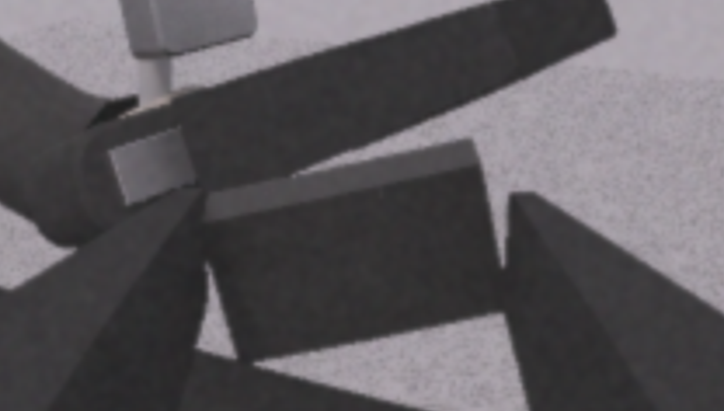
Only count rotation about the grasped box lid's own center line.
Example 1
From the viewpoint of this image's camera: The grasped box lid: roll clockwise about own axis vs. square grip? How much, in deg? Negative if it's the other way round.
-13.4
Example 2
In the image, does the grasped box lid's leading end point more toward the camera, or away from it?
Away
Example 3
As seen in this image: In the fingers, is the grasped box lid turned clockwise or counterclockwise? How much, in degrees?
Counterclockwise, 13.4 degrees
